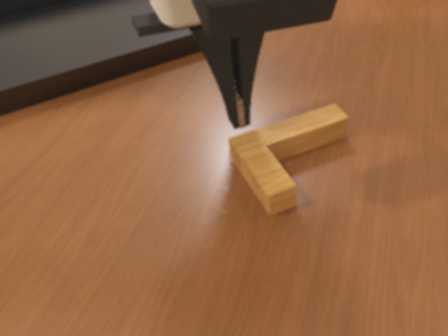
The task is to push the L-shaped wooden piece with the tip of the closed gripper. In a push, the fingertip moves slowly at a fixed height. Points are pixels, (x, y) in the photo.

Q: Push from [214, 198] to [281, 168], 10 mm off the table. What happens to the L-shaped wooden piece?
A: It slides, and turns counterclockwise by about 10° (seen from above).
